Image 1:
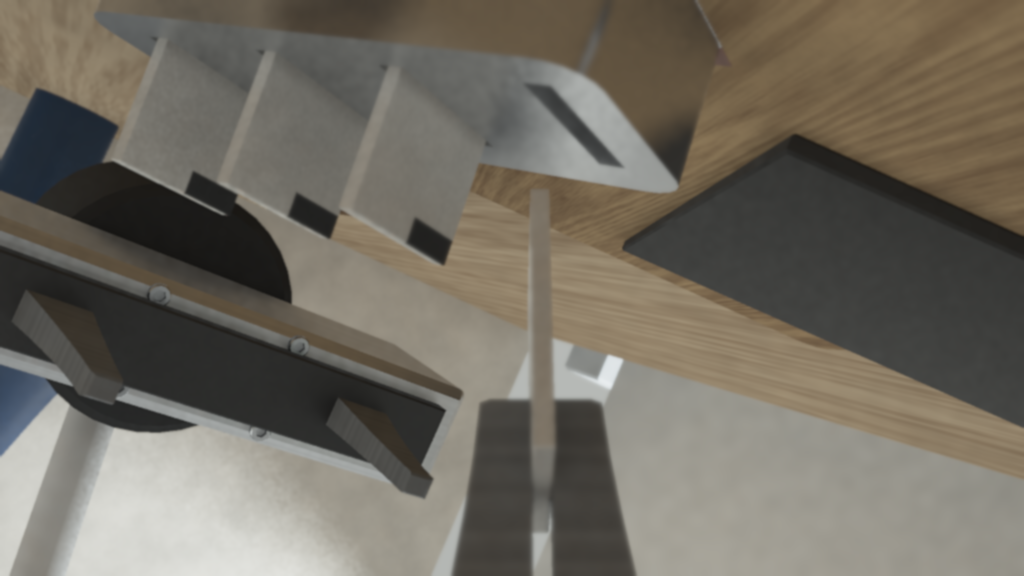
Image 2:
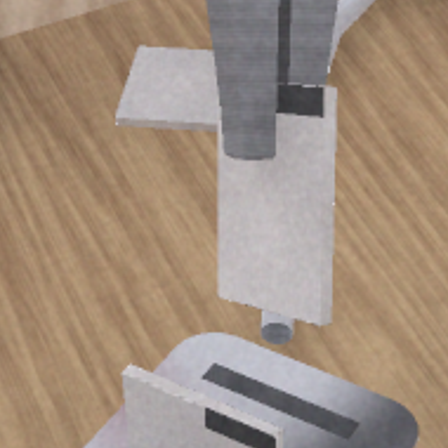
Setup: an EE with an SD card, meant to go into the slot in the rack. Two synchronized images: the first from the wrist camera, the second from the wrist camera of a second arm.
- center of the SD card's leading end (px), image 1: (537, 249)
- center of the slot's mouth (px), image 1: (577, 128)
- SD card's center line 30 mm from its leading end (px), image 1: (541, 476)
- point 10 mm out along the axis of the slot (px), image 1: (554, 201)
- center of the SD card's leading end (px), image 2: (272, 310)
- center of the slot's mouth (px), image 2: (279, 400)
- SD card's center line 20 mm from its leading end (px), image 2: (273, 170)
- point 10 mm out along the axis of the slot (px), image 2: (280, 353)
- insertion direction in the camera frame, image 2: [-0.02, 0.69, 0.73]
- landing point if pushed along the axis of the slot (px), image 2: (271, 392)
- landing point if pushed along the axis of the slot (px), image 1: (578, 123)
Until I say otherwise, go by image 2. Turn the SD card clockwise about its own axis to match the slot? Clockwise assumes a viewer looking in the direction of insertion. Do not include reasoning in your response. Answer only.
no
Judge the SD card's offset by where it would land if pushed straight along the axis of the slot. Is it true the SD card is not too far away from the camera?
No
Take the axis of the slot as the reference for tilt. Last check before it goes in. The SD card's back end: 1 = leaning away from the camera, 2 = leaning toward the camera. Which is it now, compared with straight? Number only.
1
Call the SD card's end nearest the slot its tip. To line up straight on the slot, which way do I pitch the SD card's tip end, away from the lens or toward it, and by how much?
Away from the lens, 30°
